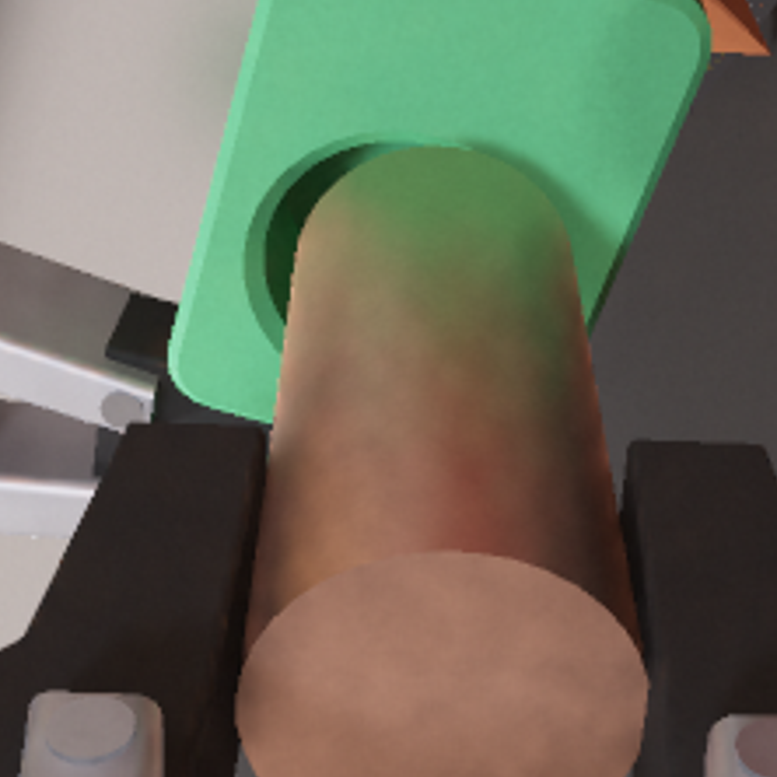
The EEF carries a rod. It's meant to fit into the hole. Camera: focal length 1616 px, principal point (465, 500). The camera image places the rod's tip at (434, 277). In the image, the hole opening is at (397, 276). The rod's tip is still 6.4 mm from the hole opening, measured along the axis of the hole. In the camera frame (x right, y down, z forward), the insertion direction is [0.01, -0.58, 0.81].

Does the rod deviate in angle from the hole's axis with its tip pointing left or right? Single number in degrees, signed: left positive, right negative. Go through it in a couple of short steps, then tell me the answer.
Tip at (434, 277)
50 mm back along its center line: (442, 639)
If it were straight, that would be at (414, 647)
The difference has a component of 27.0 px right
At about 15.68 px/mm, that's 27.0 / 15.68 = 1.7 mm
Its tail end leans asin(1.7 / 50) = 2° that way, so its tip points left
Answer: 2
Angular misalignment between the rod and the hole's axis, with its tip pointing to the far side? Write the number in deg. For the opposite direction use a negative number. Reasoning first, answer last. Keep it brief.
If it were straight, the rod would be seen about 28° from end-on
It's seen about 27° from end-on
Its tail end leans 28 - 27 = 1° to the near side, so its tip points to the far side
Answer: 1
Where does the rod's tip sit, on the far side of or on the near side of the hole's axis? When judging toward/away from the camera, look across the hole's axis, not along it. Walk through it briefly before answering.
Tip at (434, 277), hole at (397, 276)
Gap along the axis ≈ 6.4 mm
Pushed straight in, it lands at (436, 244)
Its miss has a component of 34.8 px to the near side
Scale that way ≈ 9.67 px/mm
Offset = 34.8 / 9.67 = 3.6 mm
Answer: near side
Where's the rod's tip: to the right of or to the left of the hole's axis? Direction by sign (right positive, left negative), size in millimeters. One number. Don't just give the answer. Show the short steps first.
Tip at (434, 277), hole at (397, 276)
Gap along the axis ≈ 6.4 mm
Pushed straight in, it lands at (436, 244)
Its miss has a component of 36.8 px right
Scale that way ≈ 10.79 px/mm
Offset = 36.8 / 10.79 = 3.4 mm
Answer: 3.4
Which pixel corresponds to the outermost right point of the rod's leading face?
(572, 286)
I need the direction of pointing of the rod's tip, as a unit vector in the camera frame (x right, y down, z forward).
[-0.03, -0.57, 0.82]
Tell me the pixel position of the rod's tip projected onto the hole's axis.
(394, 309)
